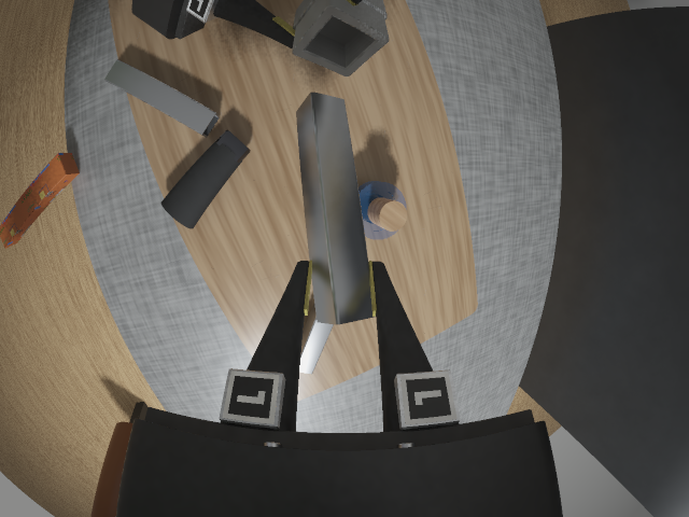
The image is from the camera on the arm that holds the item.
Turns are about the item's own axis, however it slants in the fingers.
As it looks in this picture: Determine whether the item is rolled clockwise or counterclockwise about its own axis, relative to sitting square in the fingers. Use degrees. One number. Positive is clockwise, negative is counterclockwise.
+31
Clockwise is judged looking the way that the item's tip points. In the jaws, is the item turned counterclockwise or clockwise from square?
Clockwise
